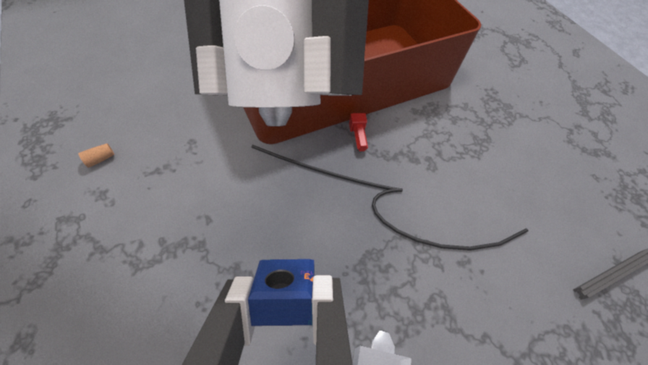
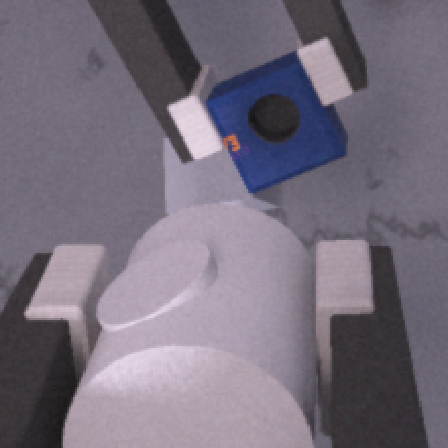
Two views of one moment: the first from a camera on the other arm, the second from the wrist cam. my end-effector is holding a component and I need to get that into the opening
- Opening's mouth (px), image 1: (279, 278)
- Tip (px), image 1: (276, 124)
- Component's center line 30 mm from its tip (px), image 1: (271, 31)
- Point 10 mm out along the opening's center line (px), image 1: (277, 258)
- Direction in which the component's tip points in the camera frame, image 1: [0.00, 0.96, 0.29]
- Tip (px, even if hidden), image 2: (226, 265)
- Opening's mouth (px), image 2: (274, 118)
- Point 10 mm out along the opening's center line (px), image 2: (270, 133)
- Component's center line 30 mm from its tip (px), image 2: (200, 390)
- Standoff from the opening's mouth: 65 mm
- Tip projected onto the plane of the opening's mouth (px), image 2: (267, 131)
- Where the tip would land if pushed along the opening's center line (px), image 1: (286, 275)
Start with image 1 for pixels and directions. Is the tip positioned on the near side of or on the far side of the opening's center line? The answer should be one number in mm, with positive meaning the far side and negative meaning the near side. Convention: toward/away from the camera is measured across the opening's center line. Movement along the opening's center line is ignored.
2
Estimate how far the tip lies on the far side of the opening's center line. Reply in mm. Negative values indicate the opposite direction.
2
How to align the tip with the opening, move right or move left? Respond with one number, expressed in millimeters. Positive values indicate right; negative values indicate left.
-3
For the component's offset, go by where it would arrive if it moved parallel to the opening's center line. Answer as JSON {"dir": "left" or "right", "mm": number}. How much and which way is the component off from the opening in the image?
{"dir": "right", "mm": 3}
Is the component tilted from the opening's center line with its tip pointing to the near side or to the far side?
Near side
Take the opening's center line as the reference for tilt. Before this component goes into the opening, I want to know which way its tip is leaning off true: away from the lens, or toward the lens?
Toward the lens
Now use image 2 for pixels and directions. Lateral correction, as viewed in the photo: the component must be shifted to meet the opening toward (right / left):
Right
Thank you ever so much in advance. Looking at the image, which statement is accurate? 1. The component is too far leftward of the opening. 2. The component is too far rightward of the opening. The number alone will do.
1
